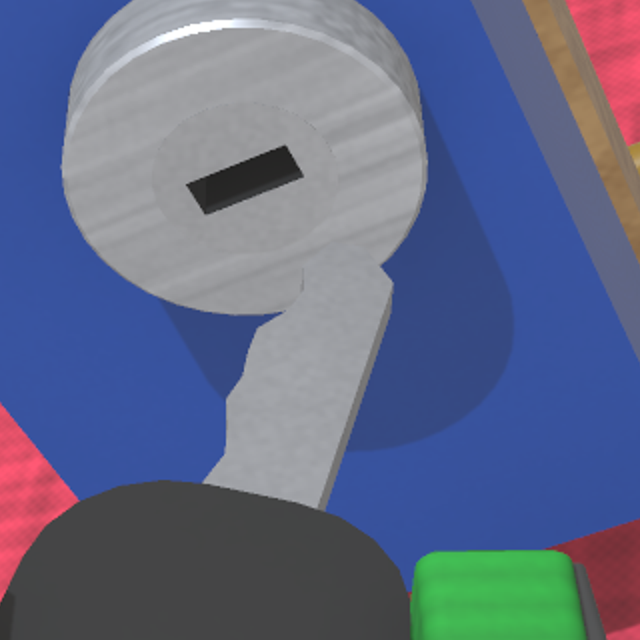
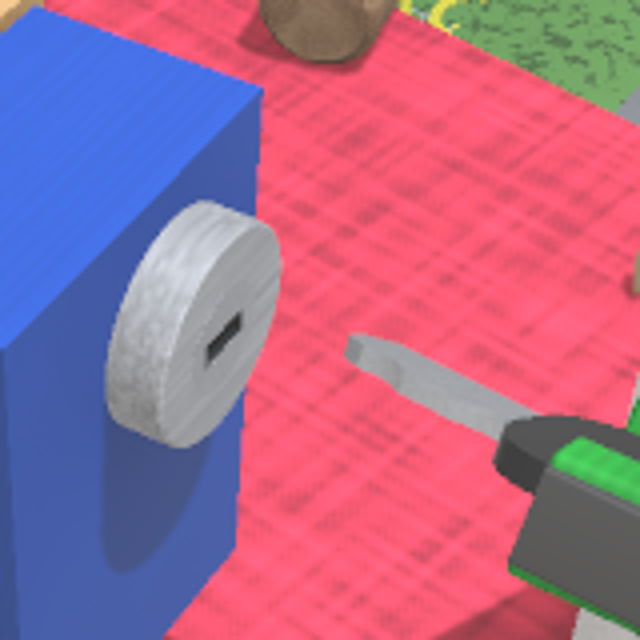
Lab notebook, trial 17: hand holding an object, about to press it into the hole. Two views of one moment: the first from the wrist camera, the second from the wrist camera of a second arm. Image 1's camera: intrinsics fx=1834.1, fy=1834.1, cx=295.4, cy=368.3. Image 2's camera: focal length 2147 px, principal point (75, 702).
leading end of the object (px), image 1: (347, 259)
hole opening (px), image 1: (245, 180)
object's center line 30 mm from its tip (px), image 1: (221, 596)
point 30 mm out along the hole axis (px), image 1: (245, 485)
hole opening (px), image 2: (223, 338)
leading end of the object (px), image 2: (352, 345)
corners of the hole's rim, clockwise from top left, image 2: (242, 306), (241, 329), (204, 370), (205, 347)
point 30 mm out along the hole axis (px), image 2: (472, 440)
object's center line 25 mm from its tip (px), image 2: (535, 437)
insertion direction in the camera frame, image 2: [-0.84, -0.41, 0.36]
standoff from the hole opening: 12.1 mm
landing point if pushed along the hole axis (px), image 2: (256, 306)
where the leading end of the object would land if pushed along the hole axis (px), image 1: (340, 150)
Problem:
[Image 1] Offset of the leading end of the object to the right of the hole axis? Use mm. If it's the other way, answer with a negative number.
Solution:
6.8
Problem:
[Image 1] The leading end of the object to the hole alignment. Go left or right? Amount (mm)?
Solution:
left, 6.8 mm
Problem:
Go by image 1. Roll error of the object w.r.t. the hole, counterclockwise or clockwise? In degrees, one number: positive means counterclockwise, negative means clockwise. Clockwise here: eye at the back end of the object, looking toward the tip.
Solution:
-27
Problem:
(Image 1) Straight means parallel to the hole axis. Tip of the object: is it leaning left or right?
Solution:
Right.
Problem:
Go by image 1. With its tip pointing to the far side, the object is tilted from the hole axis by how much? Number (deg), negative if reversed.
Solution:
1
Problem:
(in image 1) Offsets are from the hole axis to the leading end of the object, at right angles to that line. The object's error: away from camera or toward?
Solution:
Toward the camera.
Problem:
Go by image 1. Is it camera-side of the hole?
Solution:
Yes.
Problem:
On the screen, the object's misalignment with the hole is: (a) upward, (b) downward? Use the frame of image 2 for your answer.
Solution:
(a) upward
